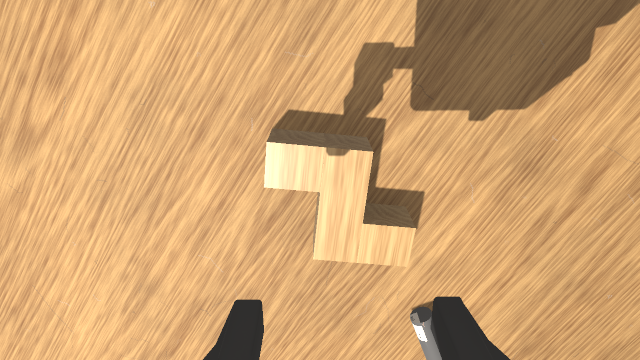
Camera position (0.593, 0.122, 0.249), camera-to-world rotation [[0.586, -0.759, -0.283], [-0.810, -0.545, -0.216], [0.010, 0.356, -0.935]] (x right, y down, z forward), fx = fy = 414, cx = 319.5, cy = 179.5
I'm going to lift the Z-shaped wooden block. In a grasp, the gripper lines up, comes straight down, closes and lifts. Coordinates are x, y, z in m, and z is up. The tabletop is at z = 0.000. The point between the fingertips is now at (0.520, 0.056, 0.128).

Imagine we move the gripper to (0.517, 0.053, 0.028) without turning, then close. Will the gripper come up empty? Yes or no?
No

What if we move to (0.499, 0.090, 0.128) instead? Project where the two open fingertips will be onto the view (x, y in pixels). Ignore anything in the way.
(150, 309) and (320, 307)

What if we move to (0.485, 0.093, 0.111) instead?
(144, 301) and (294, 299)

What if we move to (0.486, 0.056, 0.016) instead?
(254, 234) and (349, 233)

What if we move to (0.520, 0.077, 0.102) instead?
(228, 248) and (376, 246)
